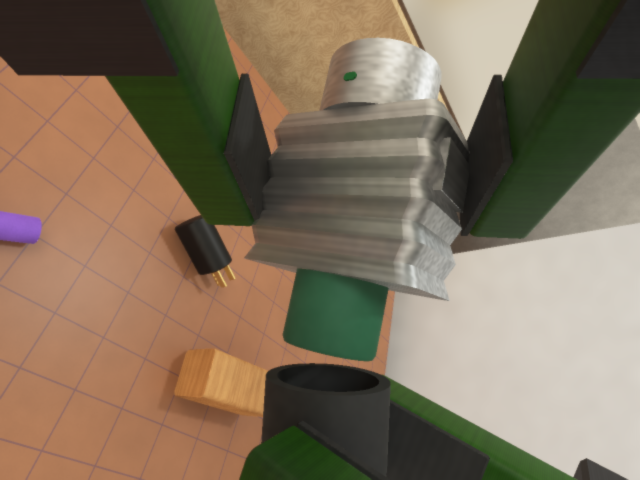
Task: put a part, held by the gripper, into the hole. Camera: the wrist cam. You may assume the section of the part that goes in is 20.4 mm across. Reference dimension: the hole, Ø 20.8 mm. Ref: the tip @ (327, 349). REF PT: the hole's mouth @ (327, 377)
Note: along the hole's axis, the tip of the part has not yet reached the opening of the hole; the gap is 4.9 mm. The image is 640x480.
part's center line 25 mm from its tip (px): (351, 236)
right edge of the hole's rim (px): (378, 380)
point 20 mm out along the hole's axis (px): (333, 278)
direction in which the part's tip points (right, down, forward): [-0.21, 0.97, -0.13]
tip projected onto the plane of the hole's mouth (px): (326, 372)

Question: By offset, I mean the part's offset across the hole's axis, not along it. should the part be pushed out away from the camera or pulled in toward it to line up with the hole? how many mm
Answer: pulled in toward the camera, 3.7 mm

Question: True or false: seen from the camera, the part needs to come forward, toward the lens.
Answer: True

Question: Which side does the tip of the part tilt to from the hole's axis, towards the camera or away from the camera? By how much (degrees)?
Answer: 3° towards

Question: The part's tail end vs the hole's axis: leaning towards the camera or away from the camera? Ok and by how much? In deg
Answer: 3° away
